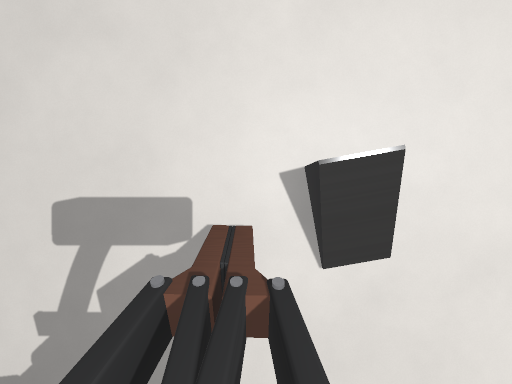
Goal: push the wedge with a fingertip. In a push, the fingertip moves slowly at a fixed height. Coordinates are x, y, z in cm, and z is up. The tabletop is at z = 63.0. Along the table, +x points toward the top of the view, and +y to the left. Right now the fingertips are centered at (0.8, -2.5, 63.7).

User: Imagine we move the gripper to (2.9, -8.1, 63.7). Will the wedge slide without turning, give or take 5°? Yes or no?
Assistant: Yes
